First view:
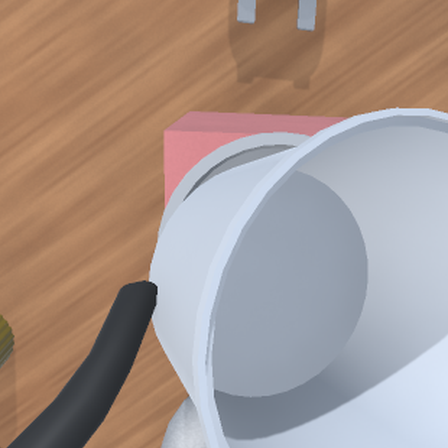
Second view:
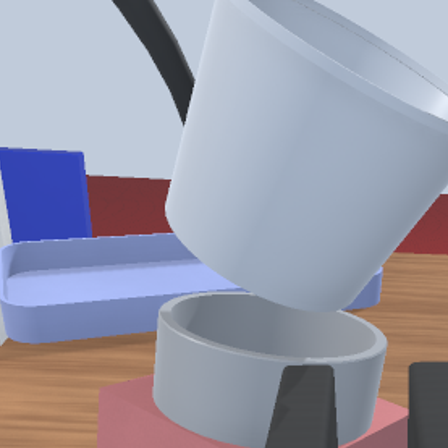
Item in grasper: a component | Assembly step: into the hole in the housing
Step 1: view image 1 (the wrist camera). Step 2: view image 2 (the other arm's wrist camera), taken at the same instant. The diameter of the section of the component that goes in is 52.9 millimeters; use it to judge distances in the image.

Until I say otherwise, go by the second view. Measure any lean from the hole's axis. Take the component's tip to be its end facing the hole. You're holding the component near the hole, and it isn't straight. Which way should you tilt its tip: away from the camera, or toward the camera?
toward
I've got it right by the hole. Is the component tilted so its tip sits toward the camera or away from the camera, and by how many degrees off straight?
Tip away from the camera, 15.0°
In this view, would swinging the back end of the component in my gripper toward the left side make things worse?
No
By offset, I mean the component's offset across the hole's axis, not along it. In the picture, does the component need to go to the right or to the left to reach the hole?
It needs to go to the right.
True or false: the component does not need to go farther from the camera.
False
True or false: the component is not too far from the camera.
True
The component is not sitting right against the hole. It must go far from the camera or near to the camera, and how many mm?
Far from the camera, by 0.8 mm.
